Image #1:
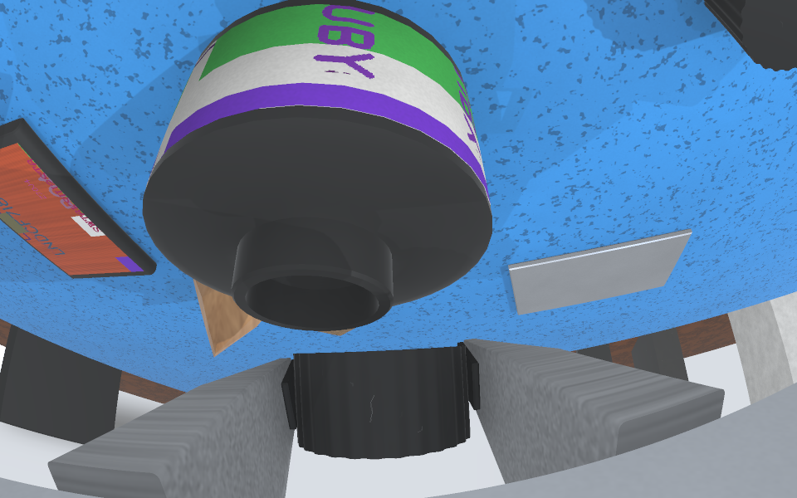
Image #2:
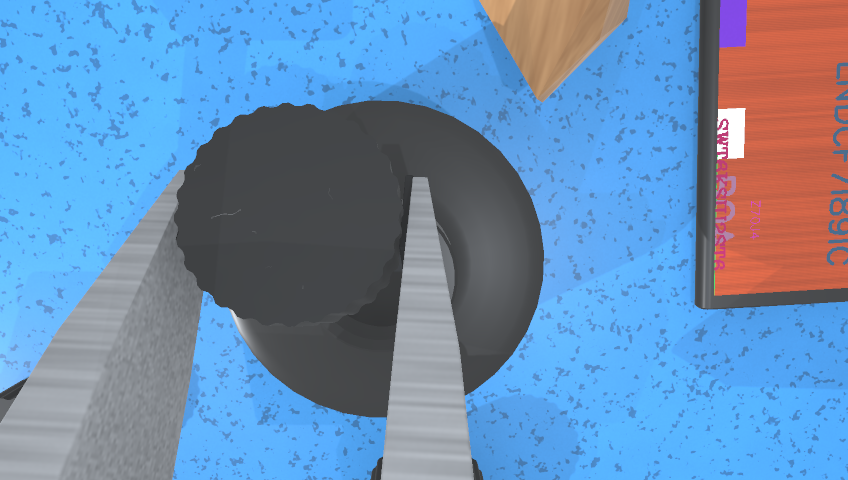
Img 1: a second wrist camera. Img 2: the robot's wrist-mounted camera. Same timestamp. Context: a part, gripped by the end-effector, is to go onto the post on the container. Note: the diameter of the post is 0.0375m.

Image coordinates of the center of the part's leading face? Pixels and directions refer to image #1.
[379, 350]
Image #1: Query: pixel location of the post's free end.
[311, 305]
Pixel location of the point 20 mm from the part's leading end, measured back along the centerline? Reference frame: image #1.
[383, 430]
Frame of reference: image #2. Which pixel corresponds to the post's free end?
[379, 278]
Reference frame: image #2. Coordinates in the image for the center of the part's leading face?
[311, 230]
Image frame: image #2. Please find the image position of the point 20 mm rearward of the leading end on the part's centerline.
[291, 213]
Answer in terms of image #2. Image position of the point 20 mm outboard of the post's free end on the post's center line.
[374, 299]
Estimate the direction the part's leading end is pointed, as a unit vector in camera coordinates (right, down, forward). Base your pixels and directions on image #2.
[-0.01, 0.14, 0.99]
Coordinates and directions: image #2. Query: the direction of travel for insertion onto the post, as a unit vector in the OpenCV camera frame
[-0.02, -0.15, 0.99]
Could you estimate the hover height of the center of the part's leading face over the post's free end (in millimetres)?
7.4 mm
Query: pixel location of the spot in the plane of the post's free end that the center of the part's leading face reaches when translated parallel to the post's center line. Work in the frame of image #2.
[316, 226]
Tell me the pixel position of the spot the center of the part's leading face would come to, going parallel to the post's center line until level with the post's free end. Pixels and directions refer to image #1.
[378, 322]
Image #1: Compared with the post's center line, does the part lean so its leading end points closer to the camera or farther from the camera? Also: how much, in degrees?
closer, 17°
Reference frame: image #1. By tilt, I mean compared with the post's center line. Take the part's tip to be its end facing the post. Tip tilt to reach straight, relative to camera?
17° away from the camera.
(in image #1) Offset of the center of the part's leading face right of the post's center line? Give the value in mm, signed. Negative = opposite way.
+16.1
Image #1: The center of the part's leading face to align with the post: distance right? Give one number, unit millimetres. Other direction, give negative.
-16.1
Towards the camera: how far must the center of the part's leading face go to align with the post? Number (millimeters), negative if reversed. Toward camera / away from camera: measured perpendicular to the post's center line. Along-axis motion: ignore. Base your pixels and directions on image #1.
+10.8
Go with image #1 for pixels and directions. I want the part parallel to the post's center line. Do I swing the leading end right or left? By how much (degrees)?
right, 3°
